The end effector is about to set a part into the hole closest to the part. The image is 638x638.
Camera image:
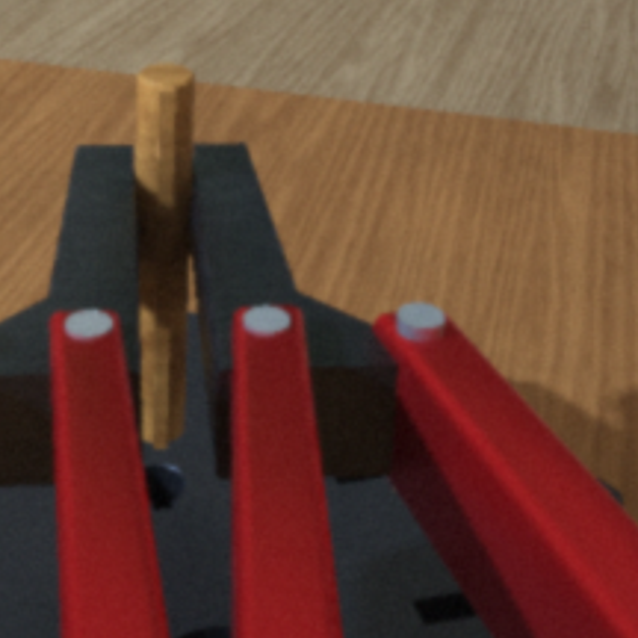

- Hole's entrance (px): [156, 483]
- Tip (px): [158, 428]
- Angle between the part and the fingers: 89°
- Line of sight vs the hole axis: 51°
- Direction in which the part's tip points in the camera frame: [-0.02, 0.93, 0.37]
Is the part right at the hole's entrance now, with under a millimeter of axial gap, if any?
No
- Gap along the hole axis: 8.3 mm
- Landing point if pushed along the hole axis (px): [159, 478]
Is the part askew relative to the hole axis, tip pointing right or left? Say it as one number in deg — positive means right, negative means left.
-1
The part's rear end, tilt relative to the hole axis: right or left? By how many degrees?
Right, 1°
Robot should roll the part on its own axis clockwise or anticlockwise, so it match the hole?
anticlockwise
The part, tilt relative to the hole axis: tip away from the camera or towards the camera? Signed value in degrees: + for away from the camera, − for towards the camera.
1
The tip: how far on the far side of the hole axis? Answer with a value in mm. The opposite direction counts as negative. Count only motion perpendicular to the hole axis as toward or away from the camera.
1.1
